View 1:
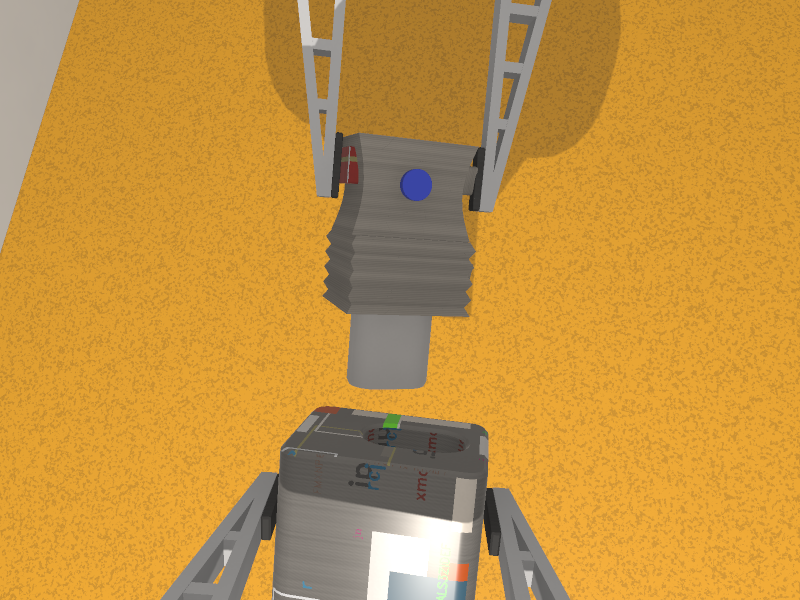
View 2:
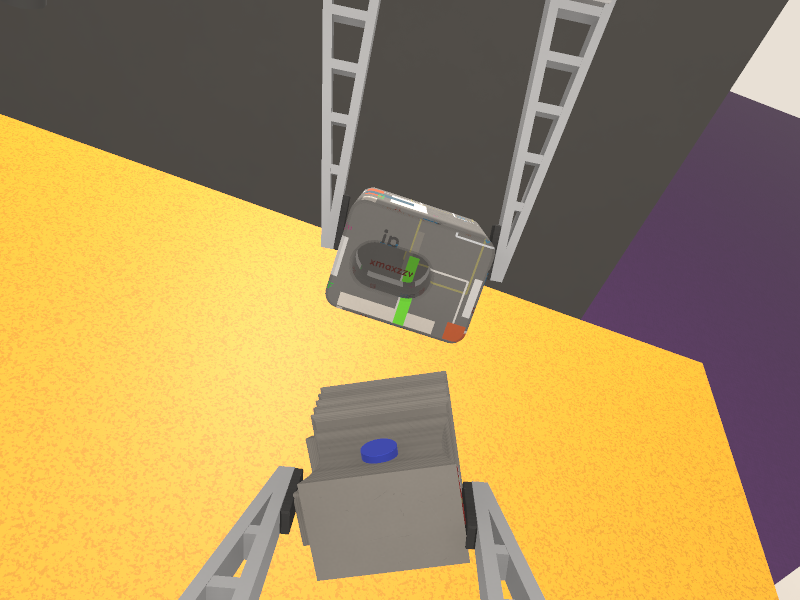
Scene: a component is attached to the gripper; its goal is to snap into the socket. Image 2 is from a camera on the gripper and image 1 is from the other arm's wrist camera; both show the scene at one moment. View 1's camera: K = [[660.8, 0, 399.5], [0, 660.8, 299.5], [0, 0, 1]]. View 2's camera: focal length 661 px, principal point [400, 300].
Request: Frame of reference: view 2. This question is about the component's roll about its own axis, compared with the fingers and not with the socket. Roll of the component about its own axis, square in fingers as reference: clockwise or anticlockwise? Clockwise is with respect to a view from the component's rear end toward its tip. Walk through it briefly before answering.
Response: Across its tip, its midline runs from [358, 401] to [428, 392]
Square in the fingers, that would run from [357, 394] to [428, 399]
So it's rolled about 13° anticlockwise
Final answer: Anticlockwise

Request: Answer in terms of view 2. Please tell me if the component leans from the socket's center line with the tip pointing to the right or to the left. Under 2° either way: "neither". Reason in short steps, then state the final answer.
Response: Tip at [393, 397]
50 mm back along its center line: [388, 461]
If it were straight, that would be at [388, 461]
The difference has a component of 0.0 px to the left
At about 3.32 px/mm, that's 0.0 / 3.32 = 0.0 mm
Its rear end leans asin(0.0 / 50) = 0° that way
Final answer: neither

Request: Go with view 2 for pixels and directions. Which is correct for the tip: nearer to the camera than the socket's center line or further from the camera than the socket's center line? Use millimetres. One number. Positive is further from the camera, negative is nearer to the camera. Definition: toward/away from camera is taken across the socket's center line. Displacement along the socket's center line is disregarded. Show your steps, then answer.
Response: View 2: tip at [393, 397], socket at [391, 271]
View 1: tip at [386, 383], socket at [414, 437]
Let g be the gap along the axis, d the offset away from view 2's camera, and s the offset to the right in view 2
s ≈ 4.7 mm
In view 2 it looks 46.5 mm out along the axis: 0.21 g + 0.98 d - 0.05 s = 46.5
In view 1 it looks 17.6 mm out along the axis: 0.94 g + 0.34 d - 0.05 s = 17.6
Solving: g = 1.9 mm, d = 47.3 mm
Final answer: 47.3

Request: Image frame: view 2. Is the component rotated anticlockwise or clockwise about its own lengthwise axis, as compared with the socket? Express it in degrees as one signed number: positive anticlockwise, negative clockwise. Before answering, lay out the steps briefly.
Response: Across its tip, its midline runs from [358, 401] to [428, 392]
Matched to the socket, that would run from [359, 386] to [426, 407]
So it's rolled about 27° anticlockwise
Final answer: 27
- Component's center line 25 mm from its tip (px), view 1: [392, 312]
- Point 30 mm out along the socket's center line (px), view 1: [423, 332]
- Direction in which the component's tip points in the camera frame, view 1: [-0.08, 0.99, 0.14]
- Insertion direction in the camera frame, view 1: [-0.08, 0.99, 0.14]
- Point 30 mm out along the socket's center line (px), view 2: [388, 290]
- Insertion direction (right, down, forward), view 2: [0.02, -0.25, 0.97]
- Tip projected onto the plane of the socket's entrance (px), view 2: [393, 394]
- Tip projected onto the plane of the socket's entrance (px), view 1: [386, 388]

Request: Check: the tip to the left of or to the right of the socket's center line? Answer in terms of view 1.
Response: Left
